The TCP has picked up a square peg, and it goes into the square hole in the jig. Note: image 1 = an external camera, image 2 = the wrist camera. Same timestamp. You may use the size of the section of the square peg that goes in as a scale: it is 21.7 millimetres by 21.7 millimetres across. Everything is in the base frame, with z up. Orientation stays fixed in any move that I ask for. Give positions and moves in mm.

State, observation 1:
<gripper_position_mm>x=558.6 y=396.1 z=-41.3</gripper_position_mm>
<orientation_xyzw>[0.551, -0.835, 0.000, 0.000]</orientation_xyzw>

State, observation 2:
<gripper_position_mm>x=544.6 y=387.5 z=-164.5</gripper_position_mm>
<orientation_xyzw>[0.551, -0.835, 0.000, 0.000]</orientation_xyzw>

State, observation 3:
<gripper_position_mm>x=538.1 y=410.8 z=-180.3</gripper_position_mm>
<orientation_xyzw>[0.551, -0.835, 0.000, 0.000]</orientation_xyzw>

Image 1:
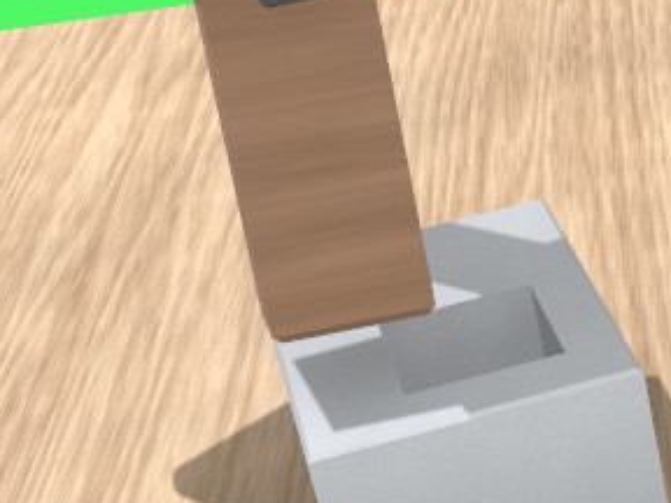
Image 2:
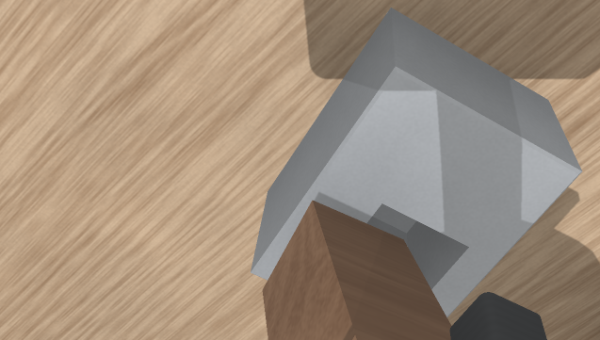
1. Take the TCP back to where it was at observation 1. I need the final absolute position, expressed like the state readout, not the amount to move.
x=558.6 y=396.1 z=-41.3

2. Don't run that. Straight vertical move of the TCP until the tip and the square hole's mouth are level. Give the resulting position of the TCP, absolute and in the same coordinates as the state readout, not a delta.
x=538.1 y=410.8 z=-188.8
